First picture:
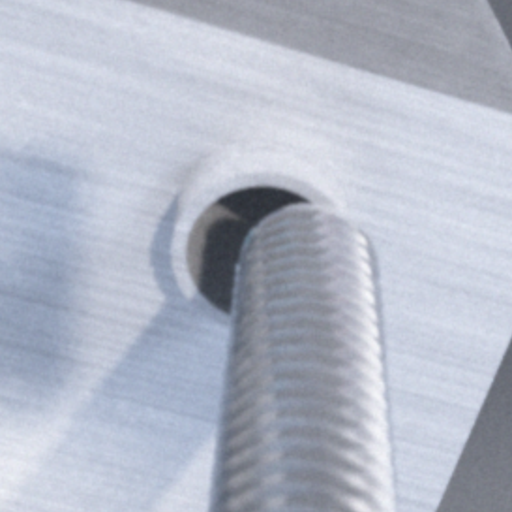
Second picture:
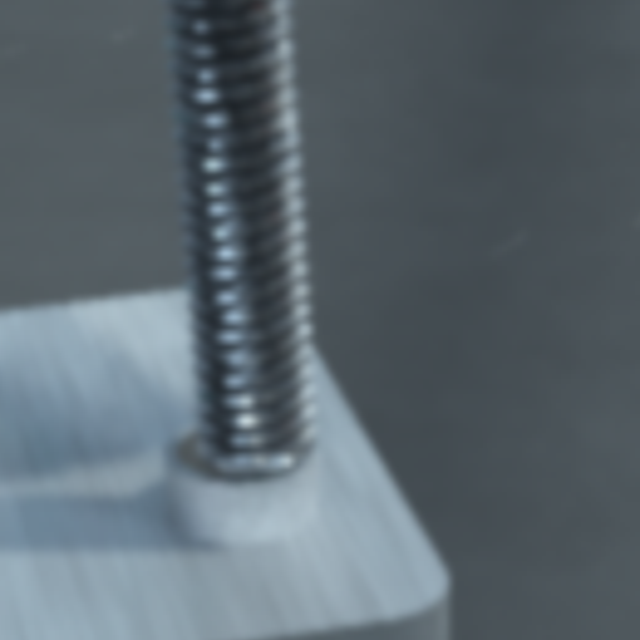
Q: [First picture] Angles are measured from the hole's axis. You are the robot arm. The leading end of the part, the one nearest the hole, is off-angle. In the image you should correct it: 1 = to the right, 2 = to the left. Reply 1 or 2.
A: 2
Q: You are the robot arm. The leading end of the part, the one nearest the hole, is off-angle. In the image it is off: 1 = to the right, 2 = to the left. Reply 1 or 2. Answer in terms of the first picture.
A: 1
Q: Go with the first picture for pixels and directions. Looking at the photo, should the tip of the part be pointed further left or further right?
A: It should be pointed further left.
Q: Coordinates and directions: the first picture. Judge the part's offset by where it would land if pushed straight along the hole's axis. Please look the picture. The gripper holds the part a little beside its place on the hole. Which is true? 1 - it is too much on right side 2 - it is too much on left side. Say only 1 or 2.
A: 1
